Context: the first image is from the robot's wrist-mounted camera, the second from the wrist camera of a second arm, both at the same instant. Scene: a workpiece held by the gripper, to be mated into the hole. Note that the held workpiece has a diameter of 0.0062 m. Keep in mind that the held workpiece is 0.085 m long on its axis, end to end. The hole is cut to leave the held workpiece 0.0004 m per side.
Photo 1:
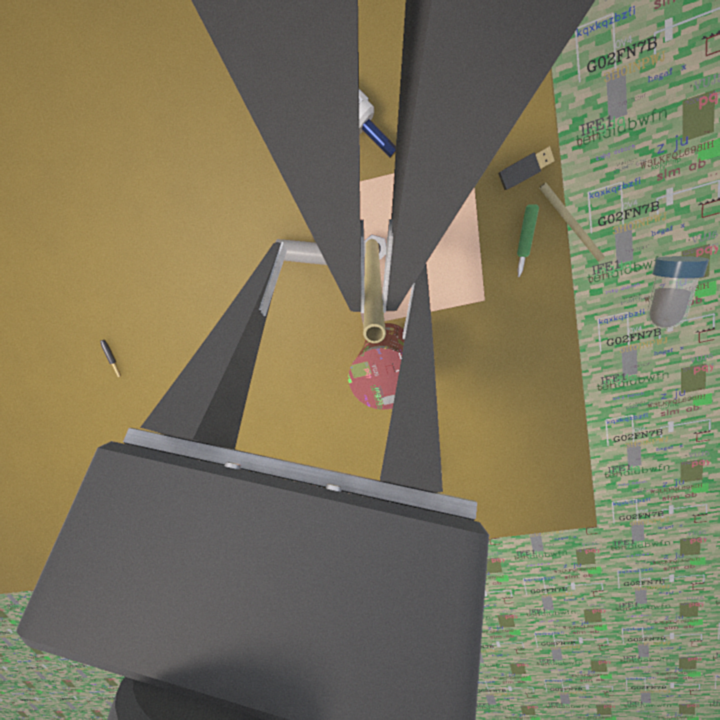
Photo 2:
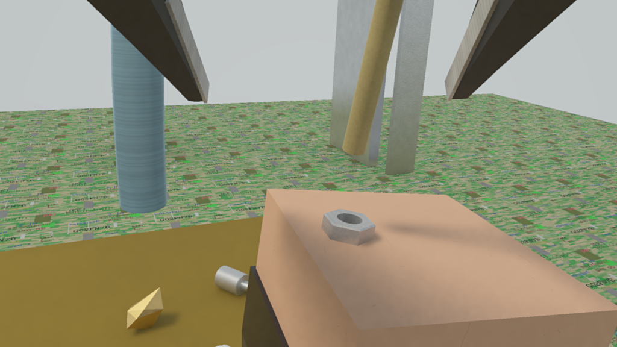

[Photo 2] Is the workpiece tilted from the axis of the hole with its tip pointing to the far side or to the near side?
far side

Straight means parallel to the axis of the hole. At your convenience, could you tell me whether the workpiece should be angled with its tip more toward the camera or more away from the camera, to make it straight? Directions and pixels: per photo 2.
Toward

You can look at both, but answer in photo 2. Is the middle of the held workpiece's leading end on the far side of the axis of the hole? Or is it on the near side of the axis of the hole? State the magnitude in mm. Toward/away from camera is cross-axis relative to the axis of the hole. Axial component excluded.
far side, 2 mm

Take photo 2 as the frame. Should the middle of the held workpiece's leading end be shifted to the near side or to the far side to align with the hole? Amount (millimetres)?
near side, 2 mm

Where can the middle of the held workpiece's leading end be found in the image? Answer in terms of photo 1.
(371, 245)

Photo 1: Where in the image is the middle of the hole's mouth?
(374, 248)

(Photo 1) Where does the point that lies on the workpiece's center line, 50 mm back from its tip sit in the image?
(373, 285)

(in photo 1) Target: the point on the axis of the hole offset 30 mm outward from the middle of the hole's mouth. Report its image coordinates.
(376, 253)

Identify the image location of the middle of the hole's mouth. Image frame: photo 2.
(349, 218)

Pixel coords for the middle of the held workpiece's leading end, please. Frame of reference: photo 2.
(353, 149)

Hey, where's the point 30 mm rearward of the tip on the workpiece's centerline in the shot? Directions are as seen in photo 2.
(380, 40)

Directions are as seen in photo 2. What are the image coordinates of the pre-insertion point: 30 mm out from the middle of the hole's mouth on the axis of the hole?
(370, 111)

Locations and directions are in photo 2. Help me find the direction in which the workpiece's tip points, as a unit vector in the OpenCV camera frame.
[-0.17, 0.86, 0.48]

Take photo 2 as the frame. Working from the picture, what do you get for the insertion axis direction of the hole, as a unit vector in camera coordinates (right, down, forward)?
[-0.15, 0.95, 0.28]

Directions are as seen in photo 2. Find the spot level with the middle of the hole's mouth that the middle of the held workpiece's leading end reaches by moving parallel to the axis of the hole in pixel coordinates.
(341, 213)

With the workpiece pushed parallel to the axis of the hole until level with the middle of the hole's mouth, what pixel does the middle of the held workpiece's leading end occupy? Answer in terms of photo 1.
(371, 242)

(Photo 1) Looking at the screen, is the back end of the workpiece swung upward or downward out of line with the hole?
downward
